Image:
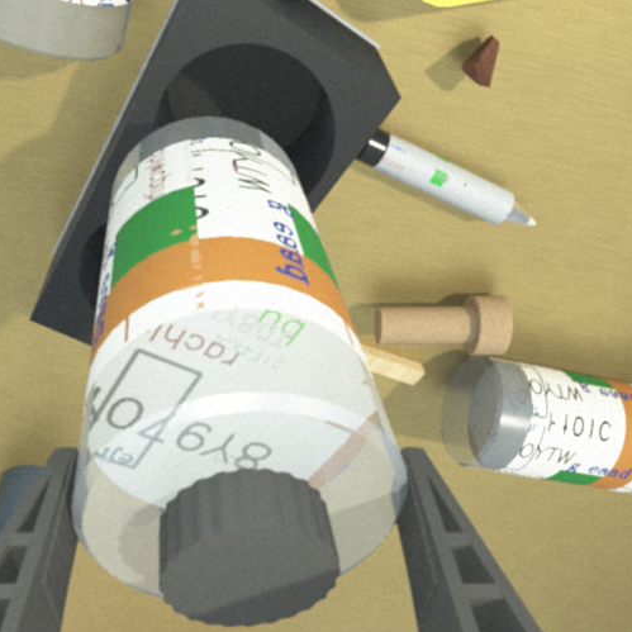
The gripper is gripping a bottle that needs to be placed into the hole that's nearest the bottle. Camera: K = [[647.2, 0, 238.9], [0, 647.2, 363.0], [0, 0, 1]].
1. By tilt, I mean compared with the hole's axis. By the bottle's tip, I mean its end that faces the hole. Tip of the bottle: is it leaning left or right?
Left.
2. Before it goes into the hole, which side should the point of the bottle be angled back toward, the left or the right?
It should be angled back toward the right.
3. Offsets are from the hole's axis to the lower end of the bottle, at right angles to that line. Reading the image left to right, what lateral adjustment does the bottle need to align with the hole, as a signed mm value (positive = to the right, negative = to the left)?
+12 mm
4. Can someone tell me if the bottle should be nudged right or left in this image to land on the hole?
It should be nudged right.
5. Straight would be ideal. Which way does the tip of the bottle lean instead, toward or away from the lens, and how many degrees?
Away from the lens, 2.1°
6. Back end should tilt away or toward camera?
away
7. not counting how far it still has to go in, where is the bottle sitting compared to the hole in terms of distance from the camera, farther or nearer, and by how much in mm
farther, 12 mm
